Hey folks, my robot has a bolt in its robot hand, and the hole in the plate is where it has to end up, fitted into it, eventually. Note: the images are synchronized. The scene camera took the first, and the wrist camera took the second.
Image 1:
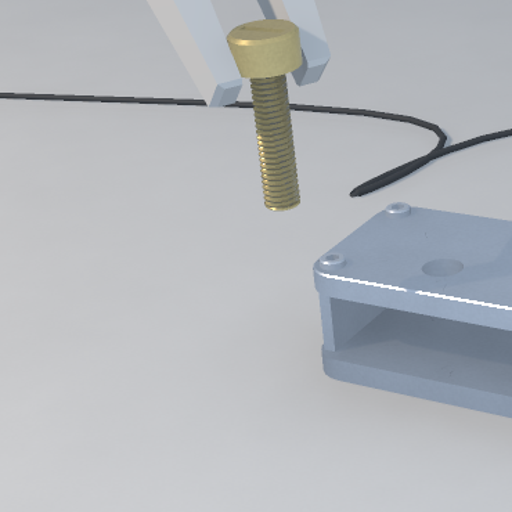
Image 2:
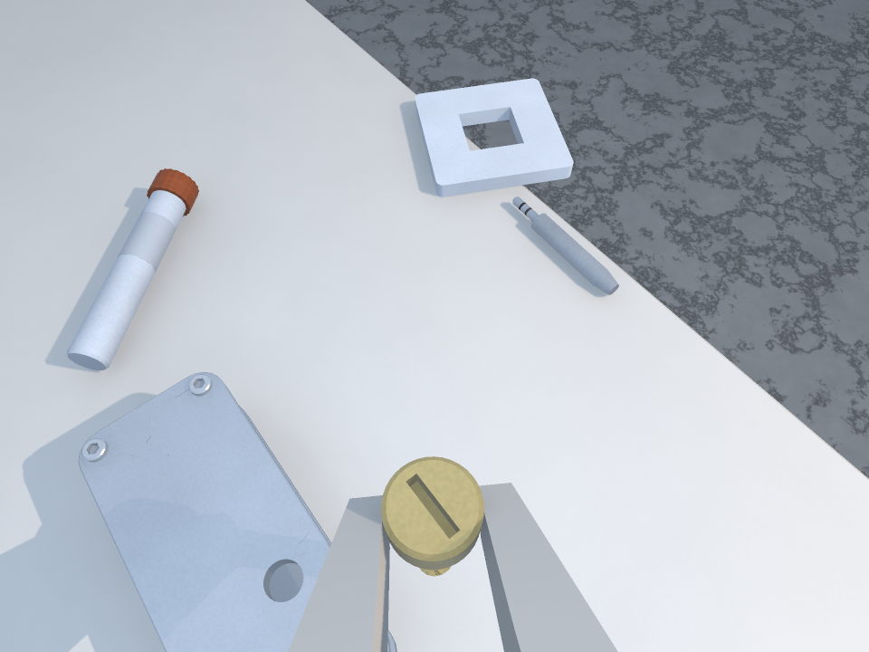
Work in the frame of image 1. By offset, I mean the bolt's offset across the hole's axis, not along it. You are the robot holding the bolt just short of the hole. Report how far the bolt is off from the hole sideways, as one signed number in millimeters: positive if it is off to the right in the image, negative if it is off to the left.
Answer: -34 mm

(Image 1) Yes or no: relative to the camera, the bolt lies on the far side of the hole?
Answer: No
